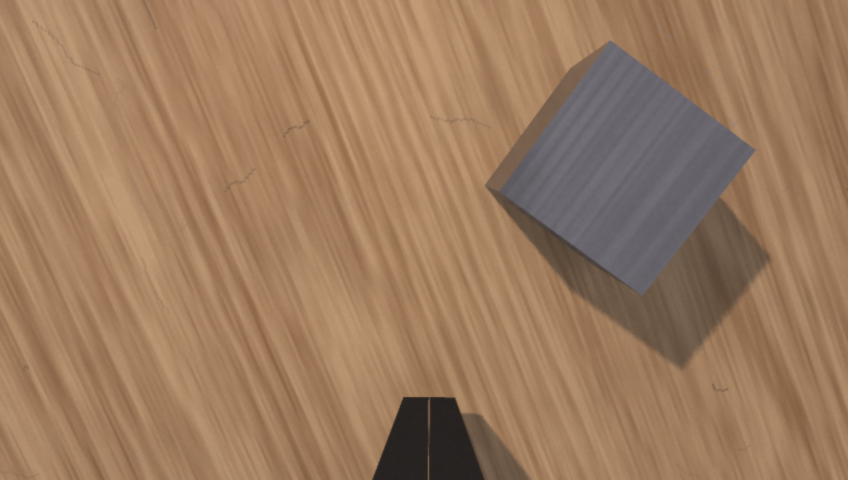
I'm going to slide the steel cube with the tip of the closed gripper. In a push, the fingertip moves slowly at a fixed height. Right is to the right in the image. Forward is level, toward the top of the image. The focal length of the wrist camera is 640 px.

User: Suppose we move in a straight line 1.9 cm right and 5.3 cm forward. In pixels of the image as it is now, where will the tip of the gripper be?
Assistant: [515, 176]

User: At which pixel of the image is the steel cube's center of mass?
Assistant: [602, 170]

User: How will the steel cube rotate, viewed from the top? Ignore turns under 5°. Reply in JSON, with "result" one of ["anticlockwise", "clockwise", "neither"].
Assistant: {"result": "clockwise"}
